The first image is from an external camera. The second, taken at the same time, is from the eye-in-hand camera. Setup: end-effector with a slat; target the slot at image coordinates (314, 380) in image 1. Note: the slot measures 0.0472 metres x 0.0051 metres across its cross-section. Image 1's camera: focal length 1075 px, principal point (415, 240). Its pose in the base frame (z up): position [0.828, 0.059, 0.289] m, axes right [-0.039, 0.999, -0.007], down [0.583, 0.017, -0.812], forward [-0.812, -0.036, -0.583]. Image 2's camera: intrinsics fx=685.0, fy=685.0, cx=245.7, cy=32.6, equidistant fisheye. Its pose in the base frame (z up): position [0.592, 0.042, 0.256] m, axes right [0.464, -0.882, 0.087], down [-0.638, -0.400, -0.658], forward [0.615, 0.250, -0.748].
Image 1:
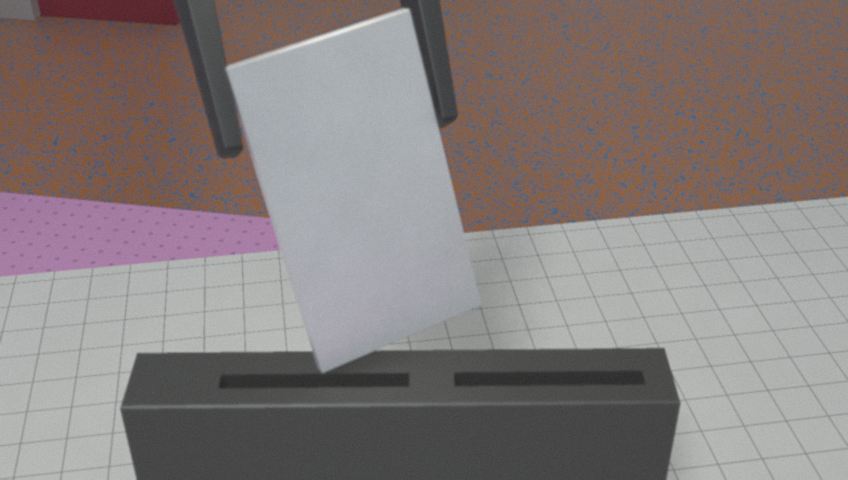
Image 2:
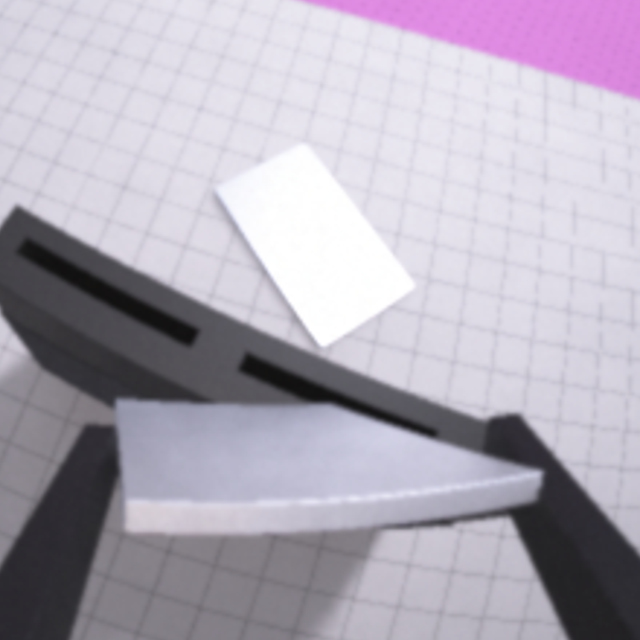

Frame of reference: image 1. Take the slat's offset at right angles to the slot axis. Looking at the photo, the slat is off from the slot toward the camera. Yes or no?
No
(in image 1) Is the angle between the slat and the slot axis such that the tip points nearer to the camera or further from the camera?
nearer
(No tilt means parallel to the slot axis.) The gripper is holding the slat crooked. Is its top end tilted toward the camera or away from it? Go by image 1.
away
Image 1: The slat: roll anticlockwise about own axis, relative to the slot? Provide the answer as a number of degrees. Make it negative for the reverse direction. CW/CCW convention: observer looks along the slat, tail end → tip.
25.4
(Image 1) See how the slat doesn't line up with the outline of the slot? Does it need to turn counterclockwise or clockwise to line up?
clockwise
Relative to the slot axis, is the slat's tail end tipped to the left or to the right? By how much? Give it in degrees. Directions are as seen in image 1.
left, 12.2 deg
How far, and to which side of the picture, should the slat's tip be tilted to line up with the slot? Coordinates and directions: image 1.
12.2° to the left
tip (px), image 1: (401, 336)
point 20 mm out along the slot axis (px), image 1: (309, 318)
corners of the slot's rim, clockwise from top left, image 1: (221, 374), (409, 372), (409, 386), (218, 388)
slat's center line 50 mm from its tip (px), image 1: (350, 155)
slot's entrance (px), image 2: (339, 403)
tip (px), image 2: (225, 412)
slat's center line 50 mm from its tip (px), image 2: (283, 460)
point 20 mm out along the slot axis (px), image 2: (360, 384)
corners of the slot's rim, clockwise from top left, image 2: (246, 351), (439, 430), (431, 450), (236, 370)
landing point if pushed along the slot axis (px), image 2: (224, 414)
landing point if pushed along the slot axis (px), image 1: (401, 345)
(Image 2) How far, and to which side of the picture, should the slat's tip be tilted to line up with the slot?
6.3° to the right
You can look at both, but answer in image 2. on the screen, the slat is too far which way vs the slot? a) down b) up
a
